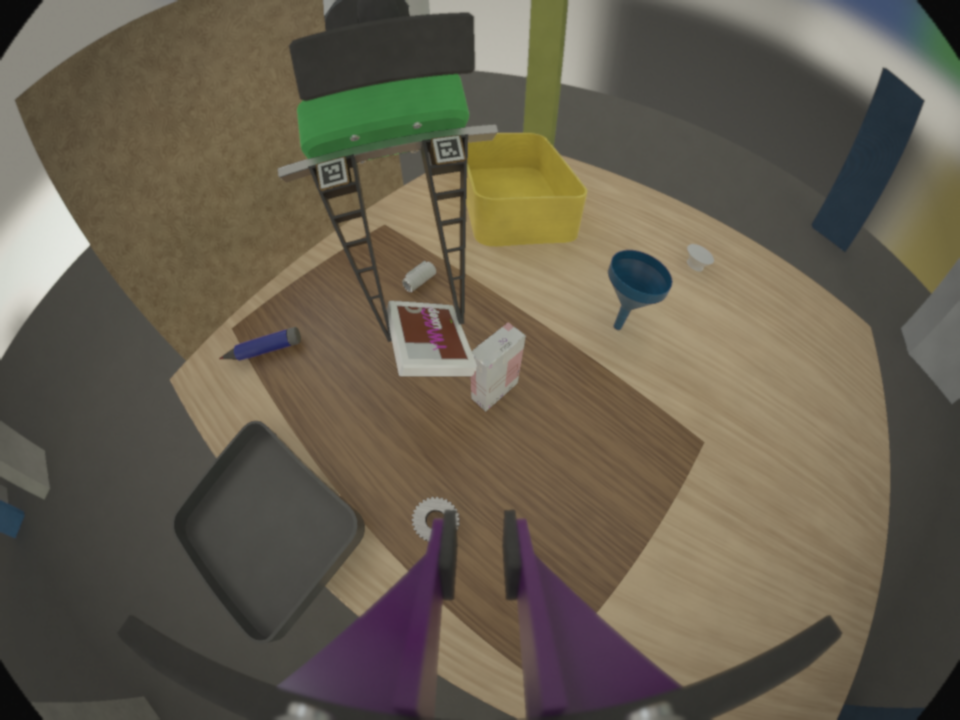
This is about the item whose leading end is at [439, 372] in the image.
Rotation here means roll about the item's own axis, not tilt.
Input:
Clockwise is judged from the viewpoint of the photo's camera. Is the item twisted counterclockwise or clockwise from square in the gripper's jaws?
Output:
Clockwise
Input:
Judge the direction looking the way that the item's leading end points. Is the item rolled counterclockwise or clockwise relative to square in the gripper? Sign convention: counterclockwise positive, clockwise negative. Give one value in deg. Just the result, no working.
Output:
23
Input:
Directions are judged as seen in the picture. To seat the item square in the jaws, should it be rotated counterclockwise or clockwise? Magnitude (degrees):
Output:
Counterclockwise, 23 degrees
